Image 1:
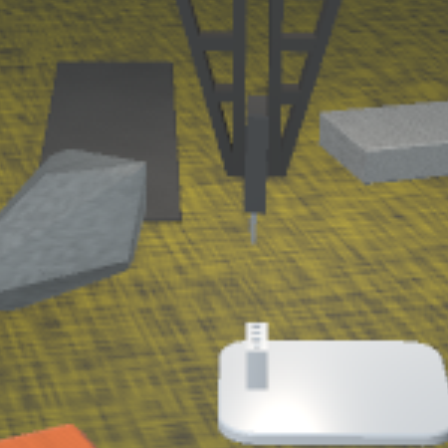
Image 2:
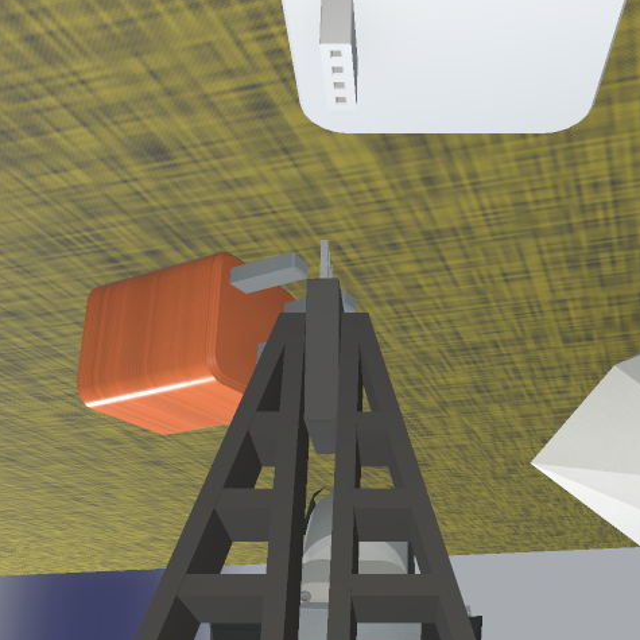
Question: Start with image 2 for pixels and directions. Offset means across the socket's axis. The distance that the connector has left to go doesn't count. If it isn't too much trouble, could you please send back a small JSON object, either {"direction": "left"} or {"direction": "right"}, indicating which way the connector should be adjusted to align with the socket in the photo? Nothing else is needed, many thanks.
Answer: {"direction": "right"}

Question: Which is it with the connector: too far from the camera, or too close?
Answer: Too far from the camera, 7 mm.

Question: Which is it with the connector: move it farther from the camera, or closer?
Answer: Move it closer to the camera, 7 mm.

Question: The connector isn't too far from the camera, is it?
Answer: Yes, it is.
